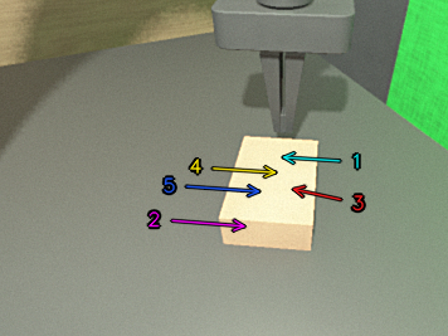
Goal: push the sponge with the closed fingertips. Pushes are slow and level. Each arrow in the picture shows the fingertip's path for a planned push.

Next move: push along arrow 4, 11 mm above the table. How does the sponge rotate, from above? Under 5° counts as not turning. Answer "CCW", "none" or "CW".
CW

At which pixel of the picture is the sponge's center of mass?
(274, 188)
